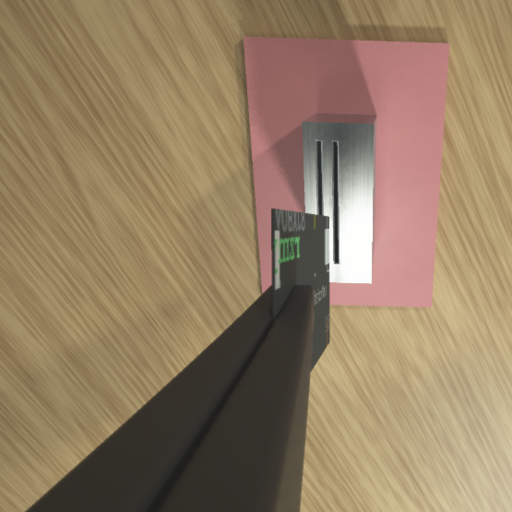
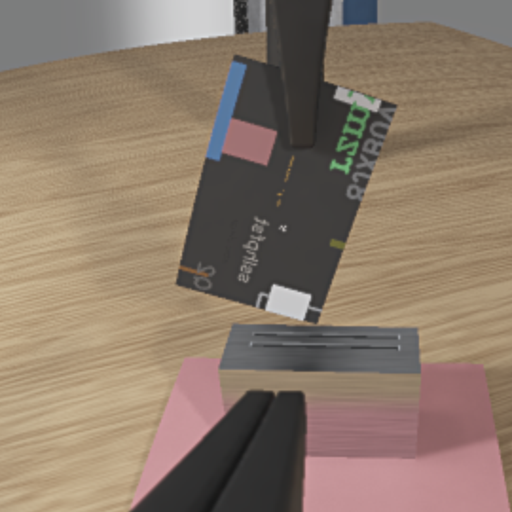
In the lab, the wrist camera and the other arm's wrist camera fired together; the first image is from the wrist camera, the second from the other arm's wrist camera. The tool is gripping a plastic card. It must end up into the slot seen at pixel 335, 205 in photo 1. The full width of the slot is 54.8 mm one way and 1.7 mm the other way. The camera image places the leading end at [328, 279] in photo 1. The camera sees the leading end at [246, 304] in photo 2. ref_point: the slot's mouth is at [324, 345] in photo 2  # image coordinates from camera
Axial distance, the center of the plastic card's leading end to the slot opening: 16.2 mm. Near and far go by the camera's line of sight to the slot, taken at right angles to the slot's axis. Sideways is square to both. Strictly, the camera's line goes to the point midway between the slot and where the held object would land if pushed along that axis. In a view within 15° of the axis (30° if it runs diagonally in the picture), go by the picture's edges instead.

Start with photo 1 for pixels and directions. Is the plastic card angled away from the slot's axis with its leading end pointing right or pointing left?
right

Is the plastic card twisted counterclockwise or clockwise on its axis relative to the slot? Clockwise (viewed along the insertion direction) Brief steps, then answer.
Across its leading end, its midline runs from [328, 219] to [328, 338]
Matched to the slot, that would run from [330, 219] to [327, 338]
So it's rolled about 2° counterclockwise
Answer: counterclockwise

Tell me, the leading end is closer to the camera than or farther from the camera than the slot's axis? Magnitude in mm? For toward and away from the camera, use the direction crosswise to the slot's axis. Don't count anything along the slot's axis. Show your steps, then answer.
Photo 1: leading end at [328, 279], slot at [335, 205]
Photo 2: leading end at [246, 304], slot at [324, 345]
Let g be the gap along the axis, d the offset away from photo 1's camera, and s the offset to the right in photo 1
s ≈ 7.4 mm
In photo 1 it looks 30.4 mm out along the axis: 0.29 g + 0.96 d - 0.06 s = 30.4
In photo 2 it looks 15.7 mm out along the axis: 0.82 g + 0.23 d - 0.52 s = 15.7
Solving: g = 16.2 mm, d = 27.2 mm
Answer: farther, 27.2 mm

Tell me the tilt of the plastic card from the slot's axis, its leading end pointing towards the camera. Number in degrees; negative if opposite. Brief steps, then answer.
Leading end at [328, 279]
50 mm back along its center line: [304, 297]
If it were straight, that would be at [309, 342]
The difference has a component of 38.1 px closer to the camera
At about 2.69 px/mm, that's 38.1 / 2.69 = 14.2 mm
Its rear end leans asin(14.2 / 50) = 16° that way, so its leading end points farther from the camera
Answer: -16
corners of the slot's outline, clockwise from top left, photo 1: [333, 143], [337, 143], [338, 262], [334, 261]
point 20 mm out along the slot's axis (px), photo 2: [323, 299]
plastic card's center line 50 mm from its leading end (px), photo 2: [283, 180]
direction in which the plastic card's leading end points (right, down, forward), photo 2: [-0.36, 0.80, 0.49]
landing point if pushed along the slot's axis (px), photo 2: [249, 341]
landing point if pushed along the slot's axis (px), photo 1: [333, 264]
